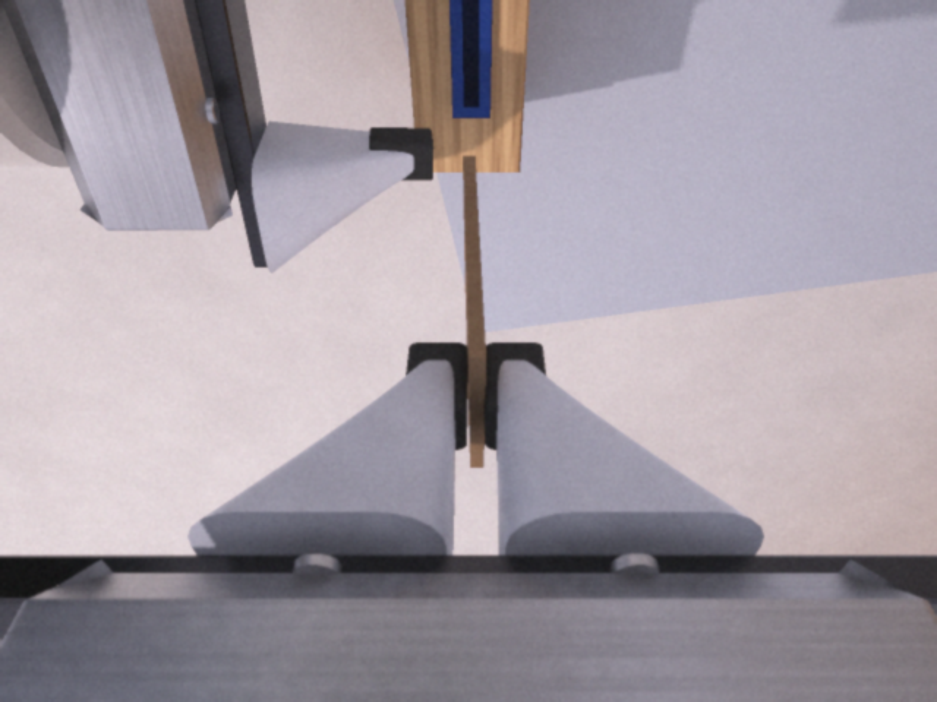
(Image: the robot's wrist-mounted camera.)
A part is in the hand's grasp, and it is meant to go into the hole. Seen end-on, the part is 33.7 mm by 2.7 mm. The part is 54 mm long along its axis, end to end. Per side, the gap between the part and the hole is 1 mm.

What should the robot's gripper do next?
Swing the part's rear end 3° to the left and 6° toward the viewer, pivoting on its tip. Shift the part 1.3 mm to the left and 21.3 mm toward the viewer. Then push it straight in.
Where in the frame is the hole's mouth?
(471, 41)
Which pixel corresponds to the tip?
(469, 221)
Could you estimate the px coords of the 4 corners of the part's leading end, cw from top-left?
(462, 155), (475, 154), (475, 275), (464, 275)
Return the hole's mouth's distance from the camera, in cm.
18.5 cm
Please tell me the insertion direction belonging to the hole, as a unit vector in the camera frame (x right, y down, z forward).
[0.01, -0.69, 0.72]
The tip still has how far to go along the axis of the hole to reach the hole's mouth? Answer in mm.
57.2 mm
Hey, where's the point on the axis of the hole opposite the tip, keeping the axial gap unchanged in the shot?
(466, 129)
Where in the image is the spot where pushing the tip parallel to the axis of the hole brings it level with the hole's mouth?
(472, 119)
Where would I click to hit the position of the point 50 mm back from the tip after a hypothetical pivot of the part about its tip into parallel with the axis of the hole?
(464, 378)
